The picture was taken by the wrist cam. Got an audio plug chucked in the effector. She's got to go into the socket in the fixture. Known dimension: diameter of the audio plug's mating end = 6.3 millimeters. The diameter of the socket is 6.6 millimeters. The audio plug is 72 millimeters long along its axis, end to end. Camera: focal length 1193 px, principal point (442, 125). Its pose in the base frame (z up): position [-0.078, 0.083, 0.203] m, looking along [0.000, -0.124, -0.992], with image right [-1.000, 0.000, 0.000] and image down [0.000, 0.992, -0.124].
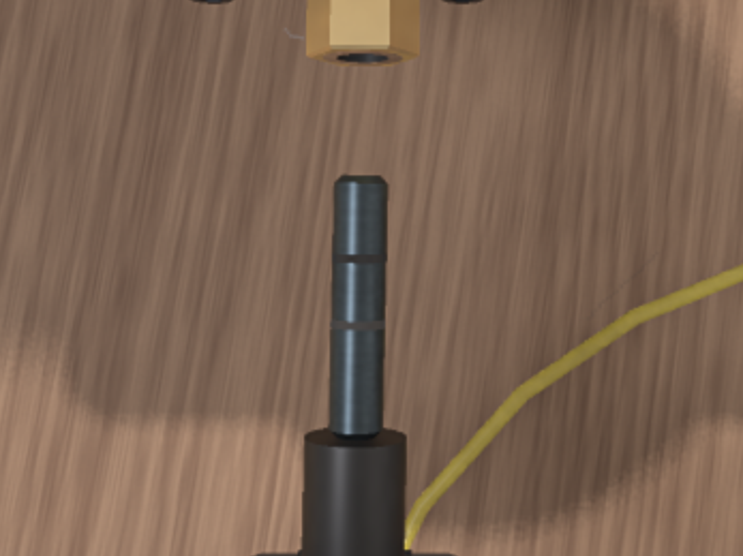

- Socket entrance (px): (362, 57)
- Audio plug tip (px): (361, 175)
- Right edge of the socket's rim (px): (389, 58)
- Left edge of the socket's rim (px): (335, 57)
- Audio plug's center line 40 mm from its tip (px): (353, 524)
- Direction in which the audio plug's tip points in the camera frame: [0.02, -1.00, 0.05]
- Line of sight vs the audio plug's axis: 89.9 deg
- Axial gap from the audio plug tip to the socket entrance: 15 mm
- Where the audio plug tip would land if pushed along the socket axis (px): (362, 49)

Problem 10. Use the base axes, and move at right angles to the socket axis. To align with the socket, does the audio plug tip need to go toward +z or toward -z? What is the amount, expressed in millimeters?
-z, 6 mm

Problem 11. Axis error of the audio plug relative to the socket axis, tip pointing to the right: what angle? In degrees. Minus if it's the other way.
0.7

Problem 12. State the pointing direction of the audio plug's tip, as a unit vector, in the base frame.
[-0.02, -1.00, 0.08]

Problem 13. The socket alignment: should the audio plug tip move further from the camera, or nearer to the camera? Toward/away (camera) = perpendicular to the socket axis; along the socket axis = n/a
Further

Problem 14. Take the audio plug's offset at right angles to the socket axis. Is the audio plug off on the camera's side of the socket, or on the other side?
the camera's side

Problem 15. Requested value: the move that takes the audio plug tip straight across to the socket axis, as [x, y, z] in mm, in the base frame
[0.3, 0.0, -5.7]

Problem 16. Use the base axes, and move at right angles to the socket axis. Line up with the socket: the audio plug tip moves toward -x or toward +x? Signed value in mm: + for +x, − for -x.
0

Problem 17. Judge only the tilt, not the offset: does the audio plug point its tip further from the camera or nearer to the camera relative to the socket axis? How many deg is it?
Nearer, 4.6 deg
